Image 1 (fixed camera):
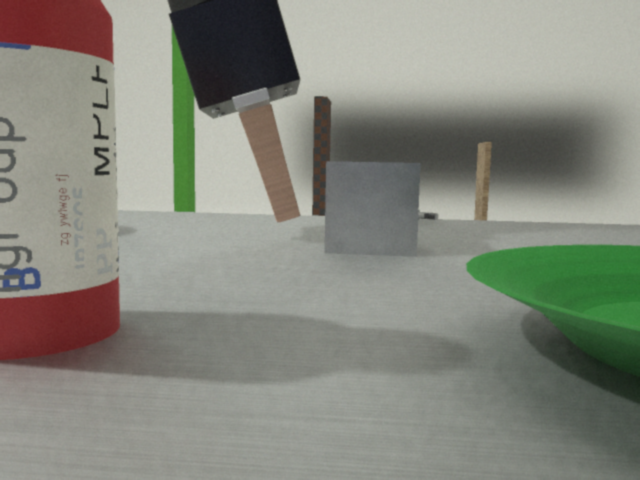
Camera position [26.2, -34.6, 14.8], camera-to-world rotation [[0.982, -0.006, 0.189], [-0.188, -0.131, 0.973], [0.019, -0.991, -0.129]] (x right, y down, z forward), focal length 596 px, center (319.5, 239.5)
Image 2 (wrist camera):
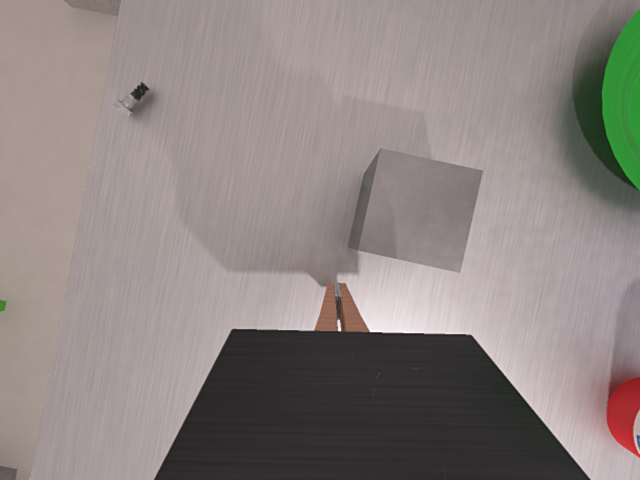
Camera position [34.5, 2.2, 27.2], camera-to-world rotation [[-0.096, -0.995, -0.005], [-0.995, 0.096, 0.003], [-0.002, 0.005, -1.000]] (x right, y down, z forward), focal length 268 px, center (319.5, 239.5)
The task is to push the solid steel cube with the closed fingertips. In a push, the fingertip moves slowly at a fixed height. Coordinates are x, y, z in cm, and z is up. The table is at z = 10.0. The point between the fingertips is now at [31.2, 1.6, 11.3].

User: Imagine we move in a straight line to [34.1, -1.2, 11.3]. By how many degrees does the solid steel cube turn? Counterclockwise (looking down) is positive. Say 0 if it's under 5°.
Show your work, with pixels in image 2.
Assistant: The push goes from [336, 293] to [378, 240].
In image 2, it goes mostly up.
The center of mass is at [404, 215]. Projected to the push's height, it's at [398, 216].
The push's line passes through the center of mass.
Pushing up, through the center of mass, slides it with almost no turn.
Answer: 0
